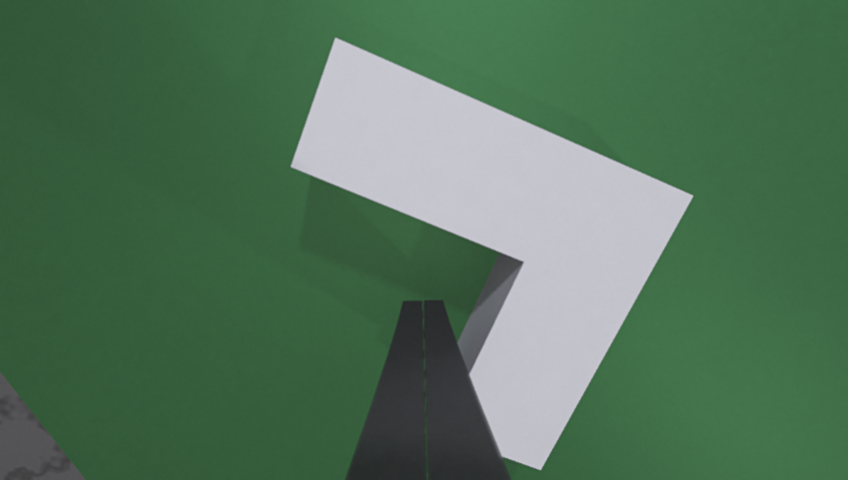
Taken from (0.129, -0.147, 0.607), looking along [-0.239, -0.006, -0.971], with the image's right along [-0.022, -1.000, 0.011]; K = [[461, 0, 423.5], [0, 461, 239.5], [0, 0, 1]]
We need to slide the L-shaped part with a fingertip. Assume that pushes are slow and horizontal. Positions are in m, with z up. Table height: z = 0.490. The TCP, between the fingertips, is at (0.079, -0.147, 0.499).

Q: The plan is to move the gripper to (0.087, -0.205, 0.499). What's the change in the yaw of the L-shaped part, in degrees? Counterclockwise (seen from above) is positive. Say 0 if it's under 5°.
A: 51

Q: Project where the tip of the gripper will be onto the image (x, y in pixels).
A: (655, 293)

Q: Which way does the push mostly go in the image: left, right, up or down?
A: right

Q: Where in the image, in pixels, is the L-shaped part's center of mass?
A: (501, 244)

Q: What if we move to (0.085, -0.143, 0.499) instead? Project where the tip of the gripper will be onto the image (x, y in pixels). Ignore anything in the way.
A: (408, 307)
